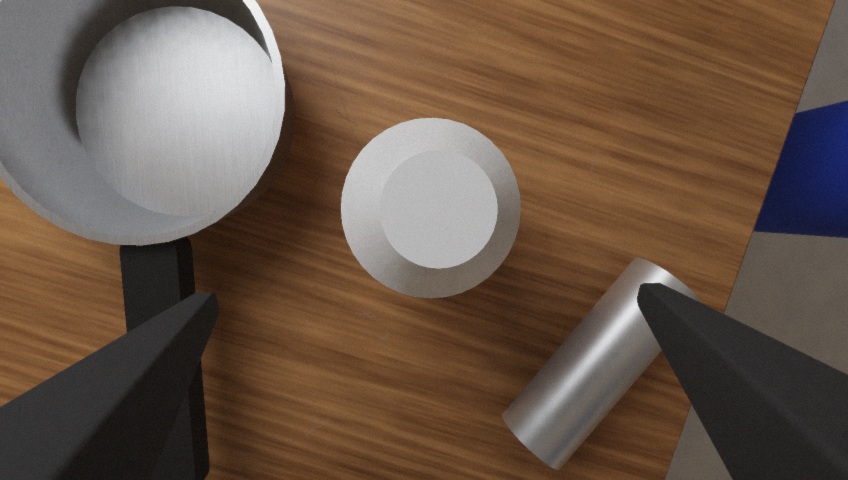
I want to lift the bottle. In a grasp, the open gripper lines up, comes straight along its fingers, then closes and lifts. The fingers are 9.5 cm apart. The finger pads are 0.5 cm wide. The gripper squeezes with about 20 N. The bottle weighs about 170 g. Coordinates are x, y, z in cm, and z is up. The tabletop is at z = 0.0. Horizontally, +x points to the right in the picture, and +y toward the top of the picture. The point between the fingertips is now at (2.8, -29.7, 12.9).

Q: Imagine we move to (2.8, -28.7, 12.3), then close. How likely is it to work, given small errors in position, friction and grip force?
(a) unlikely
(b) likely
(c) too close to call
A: a

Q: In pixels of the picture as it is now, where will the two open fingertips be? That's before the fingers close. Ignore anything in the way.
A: (228, 255) and (629, 248)
